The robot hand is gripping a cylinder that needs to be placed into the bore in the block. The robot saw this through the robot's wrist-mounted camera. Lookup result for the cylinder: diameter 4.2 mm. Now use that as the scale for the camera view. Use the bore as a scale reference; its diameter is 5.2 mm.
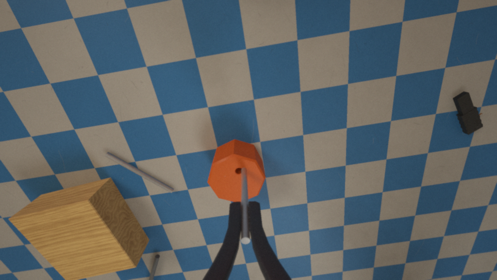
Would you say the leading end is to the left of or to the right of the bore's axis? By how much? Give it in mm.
Right, 4 mm
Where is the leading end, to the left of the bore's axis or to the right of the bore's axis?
Right
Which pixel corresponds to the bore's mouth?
(239,171)
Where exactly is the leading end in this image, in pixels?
(244,170)
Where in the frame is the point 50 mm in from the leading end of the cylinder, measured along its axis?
(245,223)
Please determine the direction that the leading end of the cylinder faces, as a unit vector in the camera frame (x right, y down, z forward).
[-0.03, -0.40, 0.92]
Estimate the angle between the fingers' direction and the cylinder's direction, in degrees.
0.0 deg
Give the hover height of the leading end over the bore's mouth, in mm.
0 mm
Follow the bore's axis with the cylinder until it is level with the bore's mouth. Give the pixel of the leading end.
(244,169)
